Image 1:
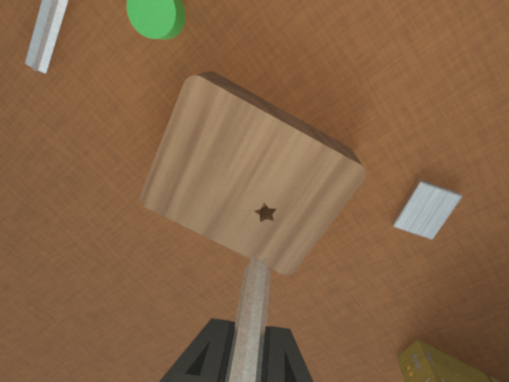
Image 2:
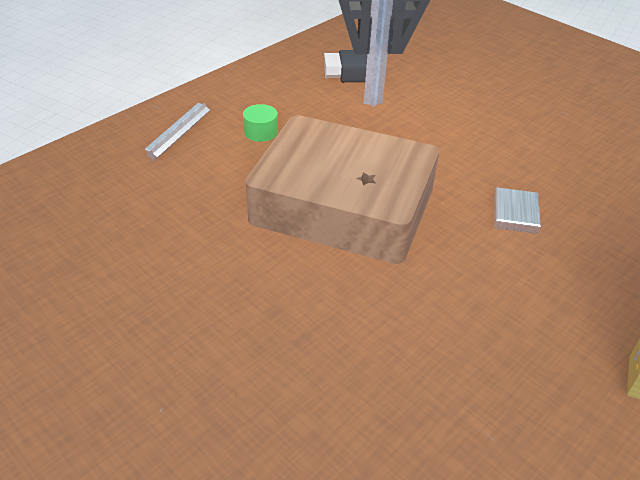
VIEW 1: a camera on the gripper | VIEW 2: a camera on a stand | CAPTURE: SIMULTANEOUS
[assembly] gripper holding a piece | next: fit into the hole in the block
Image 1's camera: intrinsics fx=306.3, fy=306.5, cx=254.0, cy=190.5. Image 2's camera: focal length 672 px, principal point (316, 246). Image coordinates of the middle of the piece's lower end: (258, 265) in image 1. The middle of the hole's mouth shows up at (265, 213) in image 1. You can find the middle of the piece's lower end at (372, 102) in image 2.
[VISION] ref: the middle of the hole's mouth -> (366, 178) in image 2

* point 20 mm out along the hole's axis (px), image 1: (262, 238)
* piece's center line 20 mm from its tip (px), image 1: (251, 315)
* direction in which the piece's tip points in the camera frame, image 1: [0.10, -0.41, 0.91]
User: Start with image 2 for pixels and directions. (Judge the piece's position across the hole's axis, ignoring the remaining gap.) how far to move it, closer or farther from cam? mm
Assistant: closer, 2.8 mm
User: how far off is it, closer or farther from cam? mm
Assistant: farther, 2.8 mm
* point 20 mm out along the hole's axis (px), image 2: (369, 143)
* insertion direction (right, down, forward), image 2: [-0.02, 0.72, 0.70]
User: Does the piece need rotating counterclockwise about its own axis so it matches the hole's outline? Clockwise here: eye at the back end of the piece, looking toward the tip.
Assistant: no
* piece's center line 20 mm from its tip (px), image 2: (376, 59)
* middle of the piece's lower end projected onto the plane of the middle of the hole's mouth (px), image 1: (266, 207)
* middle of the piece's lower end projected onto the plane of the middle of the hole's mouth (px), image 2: (366, 175)
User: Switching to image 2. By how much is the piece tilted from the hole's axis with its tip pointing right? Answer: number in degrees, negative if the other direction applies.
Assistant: -0.2
